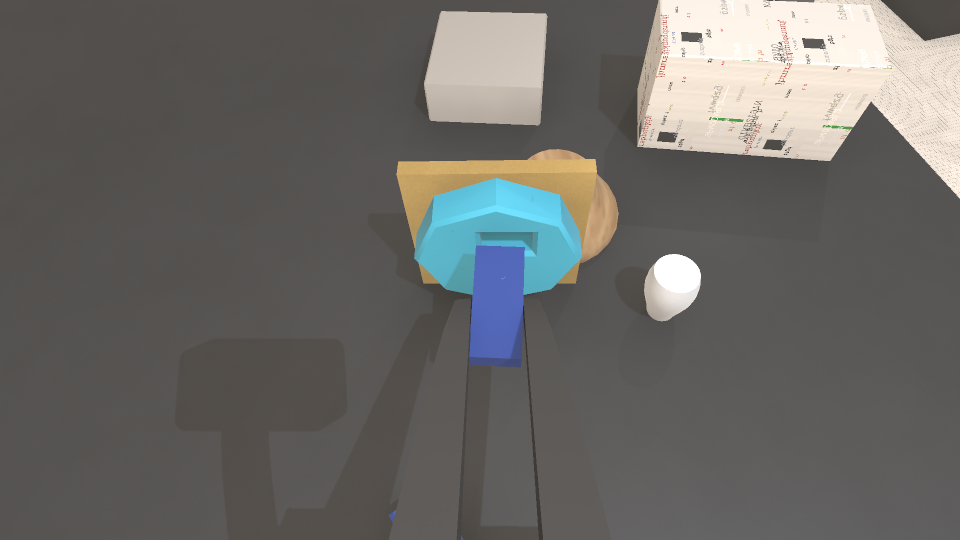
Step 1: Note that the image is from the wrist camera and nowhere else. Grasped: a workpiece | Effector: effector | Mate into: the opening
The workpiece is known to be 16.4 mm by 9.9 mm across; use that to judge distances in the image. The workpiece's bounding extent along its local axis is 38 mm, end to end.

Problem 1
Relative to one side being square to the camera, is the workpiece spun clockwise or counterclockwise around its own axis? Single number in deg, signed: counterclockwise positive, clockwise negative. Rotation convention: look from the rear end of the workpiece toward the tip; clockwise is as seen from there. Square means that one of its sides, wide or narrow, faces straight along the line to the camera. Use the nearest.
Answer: 1
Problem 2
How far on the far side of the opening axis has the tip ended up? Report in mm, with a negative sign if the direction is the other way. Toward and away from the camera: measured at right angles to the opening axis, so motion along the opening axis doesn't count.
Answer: -3.9
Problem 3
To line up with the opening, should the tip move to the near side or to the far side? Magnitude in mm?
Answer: 3.9 mm to the far side
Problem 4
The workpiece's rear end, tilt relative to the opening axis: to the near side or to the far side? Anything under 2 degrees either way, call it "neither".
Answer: far side
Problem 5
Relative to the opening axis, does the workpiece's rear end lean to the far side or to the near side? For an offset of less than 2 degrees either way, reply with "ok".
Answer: far side
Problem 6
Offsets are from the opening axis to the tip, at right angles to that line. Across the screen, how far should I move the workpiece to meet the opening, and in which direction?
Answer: 2.1 mm to the right
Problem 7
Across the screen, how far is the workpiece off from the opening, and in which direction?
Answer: 2.1 mm to the left
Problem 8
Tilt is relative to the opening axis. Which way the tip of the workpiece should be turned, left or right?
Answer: It should be turned to the left.
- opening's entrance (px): (506, 244)
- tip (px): (500, 252)
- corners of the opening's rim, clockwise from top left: (479, 234), (533, 234), (532, 254), (481, 254)
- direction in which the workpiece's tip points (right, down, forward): [0.06, -0.91, 0.41]
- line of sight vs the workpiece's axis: 64 degrees
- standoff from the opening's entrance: 6.0 mm
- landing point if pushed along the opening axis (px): (500, 238)
